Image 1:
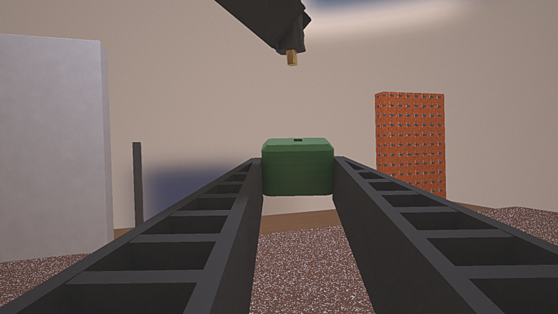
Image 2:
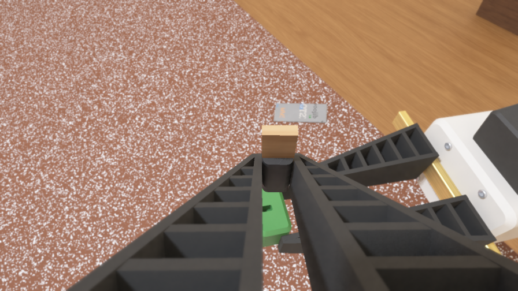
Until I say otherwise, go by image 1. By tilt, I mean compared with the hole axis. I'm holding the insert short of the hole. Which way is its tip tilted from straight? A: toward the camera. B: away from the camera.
A
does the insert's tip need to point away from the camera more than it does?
yes
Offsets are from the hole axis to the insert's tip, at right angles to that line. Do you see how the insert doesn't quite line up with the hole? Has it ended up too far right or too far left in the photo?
It's ended up too far left.
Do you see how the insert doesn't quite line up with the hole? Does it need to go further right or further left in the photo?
It needs to go further right.
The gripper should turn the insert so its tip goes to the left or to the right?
So the tip goes to the left.
